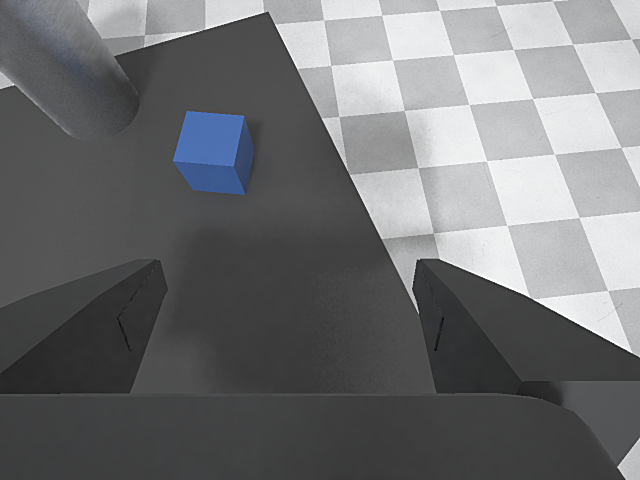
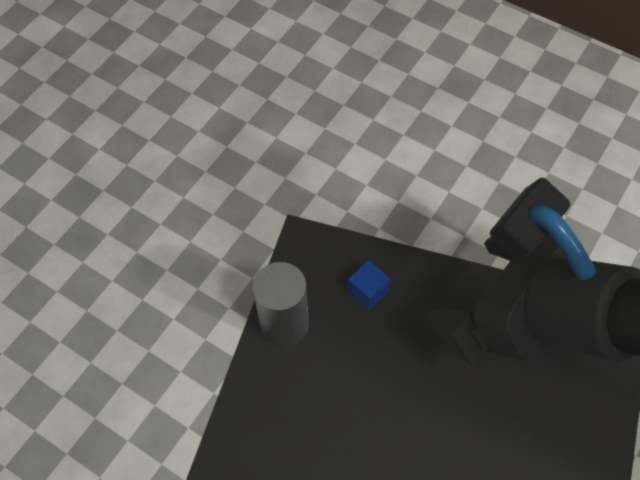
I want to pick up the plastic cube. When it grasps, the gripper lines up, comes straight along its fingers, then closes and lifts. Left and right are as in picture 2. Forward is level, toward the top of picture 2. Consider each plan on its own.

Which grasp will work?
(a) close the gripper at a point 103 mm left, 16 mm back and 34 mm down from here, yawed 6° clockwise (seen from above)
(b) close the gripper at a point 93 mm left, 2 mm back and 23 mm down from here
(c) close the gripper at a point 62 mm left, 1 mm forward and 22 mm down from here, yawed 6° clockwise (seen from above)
(b)
